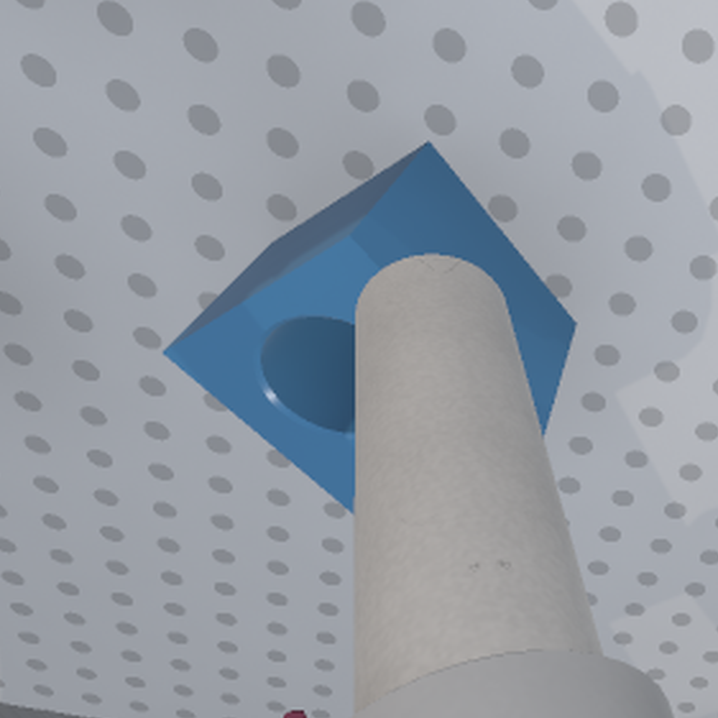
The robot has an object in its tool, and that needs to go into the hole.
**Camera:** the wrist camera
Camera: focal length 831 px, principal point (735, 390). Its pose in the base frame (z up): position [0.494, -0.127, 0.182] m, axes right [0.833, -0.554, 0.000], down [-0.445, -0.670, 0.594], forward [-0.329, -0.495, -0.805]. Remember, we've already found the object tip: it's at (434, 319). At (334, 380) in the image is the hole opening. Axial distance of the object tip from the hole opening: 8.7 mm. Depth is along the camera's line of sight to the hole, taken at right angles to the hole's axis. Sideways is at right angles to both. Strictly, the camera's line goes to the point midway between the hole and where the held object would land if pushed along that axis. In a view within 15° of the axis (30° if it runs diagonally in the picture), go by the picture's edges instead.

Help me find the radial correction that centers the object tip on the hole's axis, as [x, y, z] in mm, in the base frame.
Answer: [-28.5, -1.6, 0.0]
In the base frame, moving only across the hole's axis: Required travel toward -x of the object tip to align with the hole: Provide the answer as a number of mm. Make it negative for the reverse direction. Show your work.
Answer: Move to the right ≈ -7.7 mm, along [0.32, -0.95, 0.00]
Move away from the viewer ≈ 27.5 mm, along [-0.95, -0.32, 0.00]
x: -7.7 × 0.32 + 27.5 × -0.95 = -28.6 mm
So: +28.6
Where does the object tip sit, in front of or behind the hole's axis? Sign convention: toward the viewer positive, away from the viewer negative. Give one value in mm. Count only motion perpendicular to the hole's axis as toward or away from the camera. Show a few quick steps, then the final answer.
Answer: Tip at (434, 319), hole at (334, 380)
Gap along the axis ≈ 8.7 mm
Pushed straight in, it lands at (450, 290)
Its miss has a component of 135.3 px toward the viewer
Scale that way ≈ 4.93 px/mm
Offset = 135.3 / 4.93 = 27.4 mm
So: +27.4
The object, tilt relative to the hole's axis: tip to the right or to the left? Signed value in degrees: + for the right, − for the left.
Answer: -16
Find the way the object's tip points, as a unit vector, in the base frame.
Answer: [-0.28, 0.19, -0.94]
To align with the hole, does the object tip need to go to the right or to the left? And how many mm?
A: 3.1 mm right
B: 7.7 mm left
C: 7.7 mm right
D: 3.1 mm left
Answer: B
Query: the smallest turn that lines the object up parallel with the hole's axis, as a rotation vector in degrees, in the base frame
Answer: [-11, -16, 0]
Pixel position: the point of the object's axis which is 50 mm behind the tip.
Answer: (468, 570)
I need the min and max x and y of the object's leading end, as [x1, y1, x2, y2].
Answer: [355, 254, 507, 379]
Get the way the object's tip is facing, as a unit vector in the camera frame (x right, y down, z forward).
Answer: [-0.34, -0.56, 0.75]
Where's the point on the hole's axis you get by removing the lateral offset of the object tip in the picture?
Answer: (312, 413)
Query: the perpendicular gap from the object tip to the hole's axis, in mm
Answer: 28.5 mm
